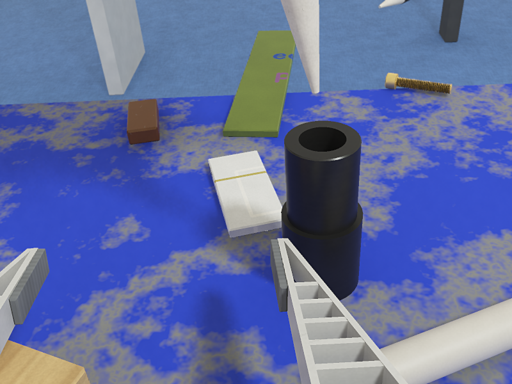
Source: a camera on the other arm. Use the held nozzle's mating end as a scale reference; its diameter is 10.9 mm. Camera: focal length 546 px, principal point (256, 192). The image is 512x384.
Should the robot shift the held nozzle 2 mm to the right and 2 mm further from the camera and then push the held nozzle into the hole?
Not yet. Swing the held nozzle's upper end 9° to the right and 6° nearer to the camera, pivoting on its lower end. Then make that move, and push it straight in.
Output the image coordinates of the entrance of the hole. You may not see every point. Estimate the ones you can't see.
(322, 138)
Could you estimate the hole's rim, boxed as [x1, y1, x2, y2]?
[298, 127, 346, 151]
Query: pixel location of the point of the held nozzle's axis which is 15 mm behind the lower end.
(307, 42)
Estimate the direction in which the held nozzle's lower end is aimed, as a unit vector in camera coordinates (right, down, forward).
[0.21, 0.85, 0.48]
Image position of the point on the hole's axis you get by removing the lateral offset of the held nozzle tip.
(322, 88)
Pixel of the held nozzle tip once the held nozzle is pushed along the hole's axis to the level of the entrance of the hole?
(315, 142)
